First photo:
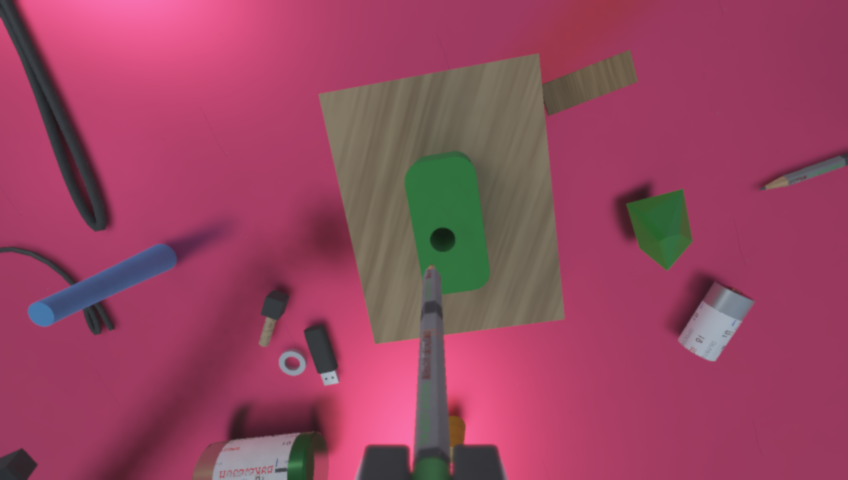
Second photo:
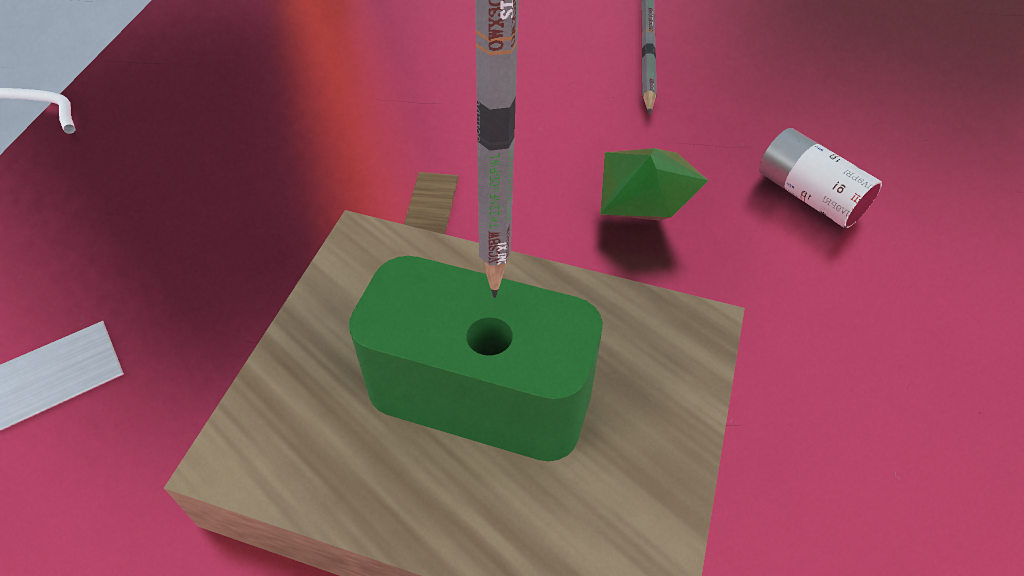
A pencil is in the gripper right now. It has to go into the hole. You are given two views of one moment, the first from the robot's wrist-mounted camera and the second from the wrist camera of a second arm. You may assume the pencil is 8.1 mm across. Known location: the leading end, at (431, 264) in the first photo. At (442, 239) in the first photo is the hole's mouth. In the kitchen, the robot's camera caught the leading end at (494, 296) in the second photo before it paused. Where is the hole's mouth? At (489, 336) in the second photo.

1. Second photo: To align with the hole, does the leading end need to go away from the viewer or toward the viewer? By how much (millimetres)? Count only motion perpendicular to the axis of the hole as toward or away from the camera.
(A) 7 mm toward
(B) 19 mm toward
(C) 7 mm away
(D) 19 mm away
C
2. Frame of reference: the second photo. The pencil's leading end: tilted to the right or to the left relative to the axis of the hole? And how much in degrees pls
Left, 1.3°
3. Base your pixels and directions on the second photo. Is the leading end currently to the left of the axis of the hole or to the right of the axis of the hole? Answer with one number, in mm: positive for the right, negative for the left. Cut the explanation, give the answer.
2
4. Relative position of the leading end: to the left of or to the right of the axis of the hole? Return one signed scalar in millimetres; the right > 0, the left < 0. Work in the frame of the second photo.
2
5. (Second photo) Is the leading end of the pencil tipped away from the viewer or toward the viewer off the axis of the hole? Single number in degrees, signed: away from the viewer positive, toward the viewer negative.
-2.2
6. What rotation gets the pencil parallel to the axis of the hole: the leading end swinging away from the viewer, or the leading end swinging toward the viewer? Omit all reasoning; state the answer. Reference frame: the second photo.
Away
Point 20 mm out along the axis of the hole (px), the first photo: (441, 250)
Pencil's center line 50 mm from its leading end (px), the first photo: (431, 307)
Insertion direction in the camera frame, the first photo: [0.04, -0.26, 0.96]
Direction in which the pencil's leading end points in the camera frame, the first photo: [0.00, -0.26, 0.96]
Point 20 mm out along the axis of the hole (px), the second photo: (487, 295)
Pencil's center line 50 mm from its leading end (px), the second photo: (495, 146)
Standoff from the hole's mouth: 27 mm
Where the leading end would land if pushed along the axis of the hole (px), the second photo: (496, 354)
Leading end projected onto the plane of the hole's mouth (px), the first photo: (434, 248)
